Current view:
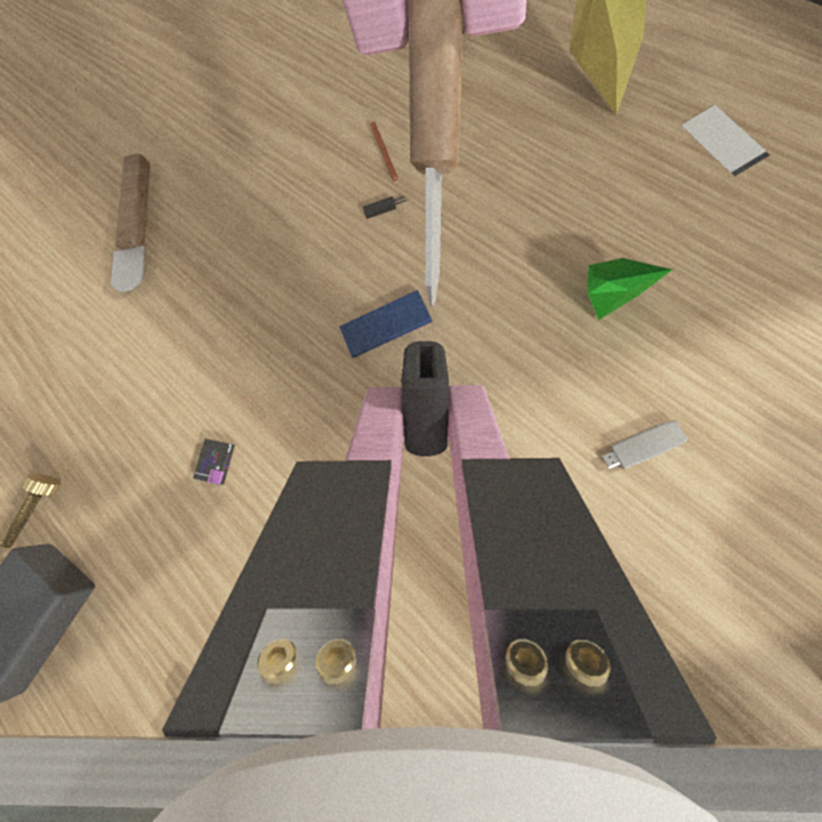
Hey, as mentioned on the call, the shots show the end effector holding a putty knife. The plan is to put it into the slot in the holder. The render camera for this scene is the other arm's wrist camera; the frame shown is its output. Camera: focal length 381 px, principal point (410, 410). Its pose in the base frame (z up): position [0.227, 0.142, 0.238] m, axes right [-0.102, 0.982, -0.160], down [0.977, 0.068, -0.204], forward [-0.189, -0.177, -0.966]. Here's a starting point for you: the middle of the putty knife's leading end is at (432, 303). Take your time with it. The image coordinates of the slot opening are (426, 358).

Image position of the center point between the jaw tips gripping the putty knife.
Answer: (440, 25)
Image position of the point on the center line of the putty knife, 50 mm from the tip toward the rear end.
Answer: (435, 115)
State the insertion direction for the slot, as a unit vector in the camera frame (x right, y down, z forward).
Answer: [0.04, 0.87, 0.50]
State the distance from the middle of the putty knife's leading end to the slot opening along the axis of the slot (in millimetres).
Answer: 18.7 mm
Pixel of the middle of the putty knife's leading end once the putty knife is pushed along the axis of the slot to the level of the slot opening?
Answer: (433, 356)
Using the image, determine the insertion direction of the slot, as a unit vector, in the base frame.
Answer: [0.75, 0.01, -0.66]
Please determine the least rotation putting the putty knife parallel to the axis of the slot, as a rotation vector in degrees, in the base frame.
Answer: [1, 2, 1]
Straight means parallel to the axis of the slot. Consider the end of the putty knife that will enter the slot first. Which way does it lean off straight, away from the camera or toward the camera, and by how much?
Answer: Toward the camera, 2°
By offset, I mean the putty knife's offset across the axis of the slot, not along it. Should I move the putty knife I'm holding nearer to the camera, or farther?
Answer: I should move it nearer.
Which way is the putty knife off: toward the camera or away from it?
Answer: Away from the camera, 2.3 mm.
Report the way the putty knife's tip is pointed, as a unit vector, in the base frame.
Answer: [0.77, -0.01, -0.64]
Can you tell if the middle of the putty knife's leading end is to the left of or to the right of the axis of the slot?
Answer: Right
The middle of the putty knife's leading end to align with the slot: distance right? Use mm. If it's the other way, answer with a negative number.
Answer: -2.4
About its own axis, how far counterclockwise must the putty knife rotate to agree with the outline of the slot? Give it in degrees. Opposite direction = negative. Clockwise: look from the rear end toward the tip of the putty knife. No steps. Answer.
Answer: 7
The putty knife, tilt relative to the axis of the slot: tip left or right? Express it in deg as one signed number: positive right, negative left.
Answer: -1
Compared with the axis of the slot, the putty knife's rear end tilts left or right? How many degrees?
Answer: Right, 1°
